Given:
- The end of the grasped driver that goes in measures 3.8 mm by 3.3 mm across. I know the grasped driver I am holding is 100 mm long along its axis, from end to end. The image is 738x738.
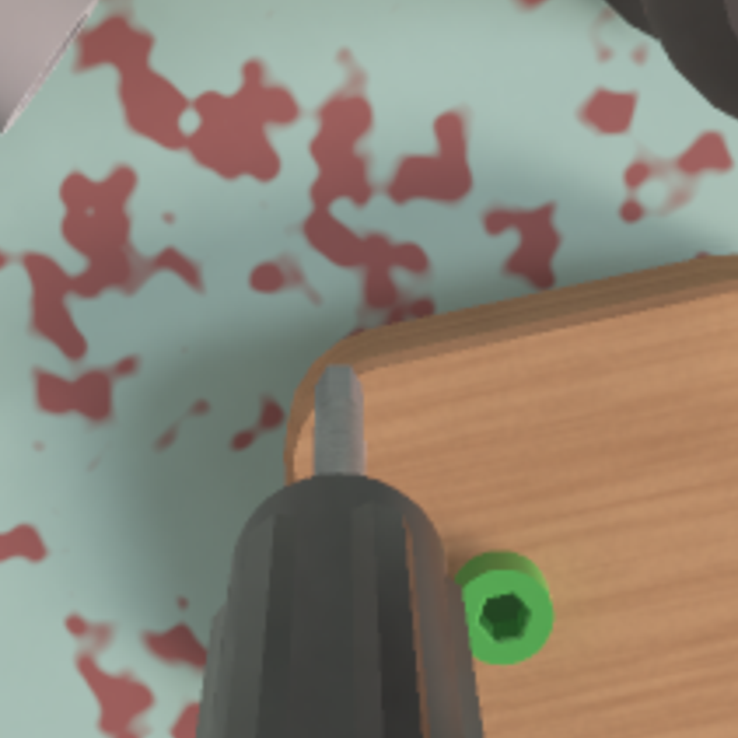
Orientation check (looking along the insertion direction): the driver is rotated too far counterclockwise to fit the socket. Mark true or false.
False
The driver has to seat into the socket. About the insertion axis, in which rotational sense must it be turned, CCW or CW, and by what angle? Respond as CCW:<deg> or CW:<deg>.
CCW:13
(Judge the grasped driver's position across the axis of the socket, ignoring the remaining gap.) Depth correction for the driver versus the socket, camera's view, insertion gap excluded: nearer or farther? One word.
farther
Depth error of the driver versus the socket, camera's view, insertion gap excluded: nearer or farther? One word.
nearer
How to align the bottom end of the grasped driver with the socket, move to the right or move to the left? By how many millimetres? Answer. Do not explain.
11.4 mm right
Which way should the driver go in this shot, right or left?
It should go right.
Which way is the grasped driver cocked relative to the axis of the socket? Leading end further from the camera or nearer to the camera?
Nearer
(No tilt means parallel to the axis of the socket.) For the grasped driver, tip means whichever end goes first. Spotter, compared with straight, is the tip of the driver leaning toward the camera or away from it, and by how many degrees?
Toward the camera, 2°
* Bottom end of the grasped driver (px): [338, 385]
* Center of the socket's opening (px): [503, 617]
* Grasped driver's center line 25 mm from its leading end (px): [339, 479]
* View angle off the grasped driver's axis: 15 deg
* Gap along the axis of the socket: 3.4 mm
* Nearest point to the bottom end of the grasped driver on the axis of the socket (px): [505, 631]
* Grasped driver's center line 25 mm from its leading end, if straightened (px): [336, 465]
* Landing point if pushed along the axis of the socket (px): [339, 375]
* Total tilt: 2 deg
